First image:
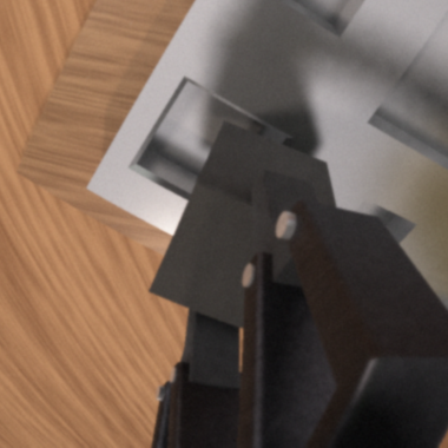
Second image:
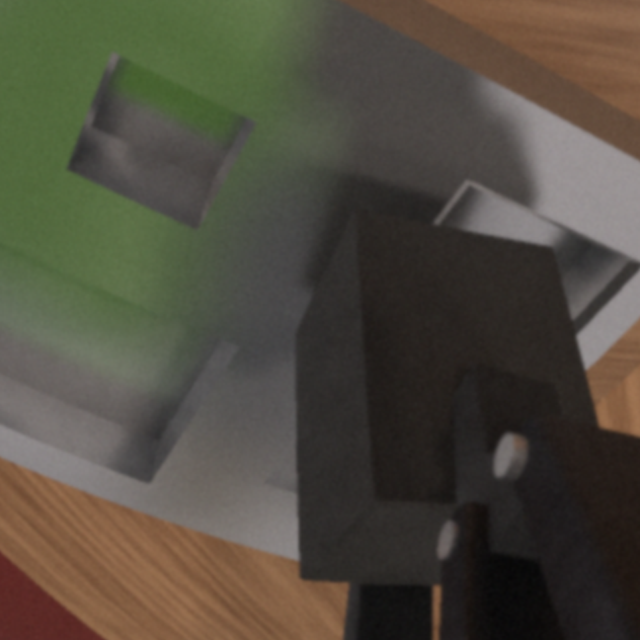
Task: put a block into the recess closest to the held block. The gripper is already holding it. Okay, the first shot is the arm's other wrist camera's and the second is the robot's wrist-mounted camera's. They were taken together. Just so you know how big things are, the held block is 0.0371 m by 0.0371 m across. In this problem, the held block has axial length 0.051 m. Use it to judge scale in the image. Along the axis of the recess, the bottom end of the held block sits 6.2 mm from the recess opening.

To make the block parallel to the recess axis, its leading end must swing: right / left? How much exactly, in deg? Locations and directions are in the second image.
right, 2°

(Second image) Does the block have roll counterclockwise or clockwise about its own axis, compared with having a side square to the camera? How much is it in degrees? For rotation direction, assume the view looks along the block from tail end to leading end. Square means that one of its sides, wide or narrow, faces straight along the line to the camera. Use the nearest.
clockwise, 26°

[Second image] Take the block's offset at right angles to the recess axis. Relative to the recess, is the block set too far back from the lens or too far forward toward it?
Too far forward toward the lens, 10.7 mm.

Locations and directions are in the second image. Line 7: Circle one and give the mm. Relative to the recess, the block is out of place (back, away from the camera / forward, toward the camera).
Forward, toward the camera, 10.7 mm

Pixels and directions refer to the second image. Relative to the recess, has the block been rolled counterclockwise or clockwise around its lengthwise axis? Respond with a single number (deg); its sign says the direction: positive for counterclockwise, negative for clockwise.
10

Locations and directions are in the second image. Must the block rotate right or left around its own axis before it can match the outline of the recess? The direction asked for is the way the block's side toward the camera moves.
right

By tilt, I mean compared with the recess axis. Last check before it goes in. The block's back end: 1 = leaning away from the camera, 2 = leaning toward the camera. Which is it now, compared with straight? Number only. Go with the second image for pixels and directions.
1

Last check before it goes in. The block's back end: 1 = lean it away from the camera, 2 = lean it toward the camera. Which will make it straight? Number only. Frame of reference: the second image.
2

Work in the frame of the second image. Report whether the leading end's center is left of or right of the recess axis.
left

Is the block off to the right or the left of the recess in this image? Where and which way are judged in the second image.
The left
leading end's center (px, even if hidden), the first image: (254, 187)
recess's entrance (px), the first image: (208, 155)
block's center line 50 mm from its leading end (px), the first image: (240, 267)
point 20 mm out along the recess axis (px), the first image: (202, 187)
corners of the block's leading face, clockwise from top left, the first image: (225, 122), (324, 162), (280, 245), (188, 208)
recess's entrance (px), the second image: (498, 298)
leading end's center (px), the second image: (418, 289)
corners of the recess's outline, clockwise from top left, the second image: (470, 191), (631, 267), (519, 382), (365, 325)
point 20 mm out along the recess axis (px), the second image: (510, 372)
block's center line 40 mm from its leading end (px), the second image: (442, 488)
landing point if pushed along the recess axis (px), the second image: (417, 267)
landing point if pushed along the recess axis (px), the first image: (254, 177)

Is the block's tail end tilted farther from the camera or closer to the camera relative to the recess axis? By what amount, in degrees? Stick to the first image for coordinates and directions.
closer, 10°
